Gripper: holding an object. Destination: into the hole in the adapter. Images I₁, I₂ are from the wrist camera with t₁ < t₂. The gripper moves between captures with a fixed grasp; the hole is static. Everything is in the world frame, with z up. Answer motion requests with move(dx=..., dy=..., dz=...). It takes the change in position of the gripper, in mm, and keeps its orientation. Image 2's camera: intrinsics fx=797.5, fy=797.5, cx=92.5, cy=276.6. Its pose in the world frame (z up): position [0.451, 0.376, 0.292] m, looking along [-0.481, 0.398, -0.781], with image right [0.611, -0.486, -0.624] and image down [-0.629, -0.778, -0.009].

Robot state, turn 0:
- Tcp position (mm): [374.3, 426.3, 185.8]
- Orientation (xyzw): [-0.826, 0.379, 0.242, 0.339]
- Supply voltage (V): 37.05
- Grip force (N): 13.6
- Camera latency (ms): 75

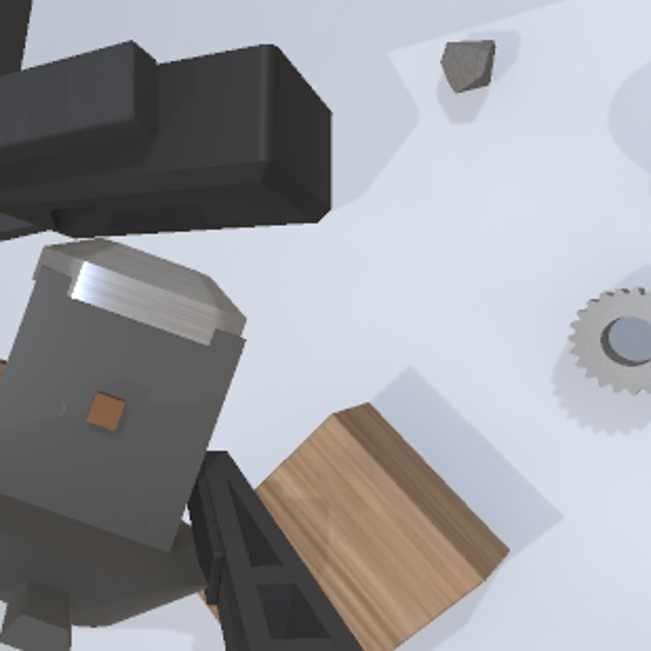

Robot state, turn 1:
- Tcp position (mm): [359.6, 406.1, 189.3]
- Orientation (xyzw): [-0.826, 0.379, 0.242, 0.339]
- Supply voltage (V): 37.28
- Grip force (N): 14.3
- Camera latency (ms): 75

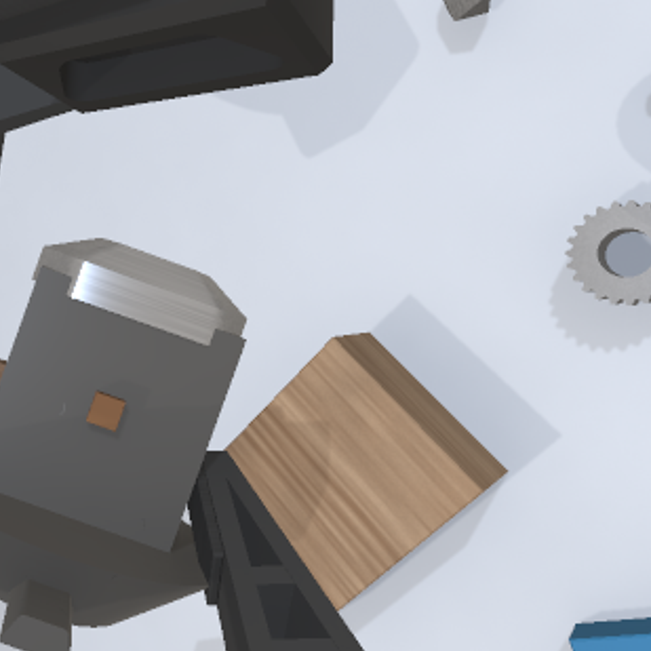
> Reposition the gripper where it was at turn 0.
move(dx=14.7, dy=20.2, dz=-3.5)
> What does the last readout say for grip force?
14.3 N
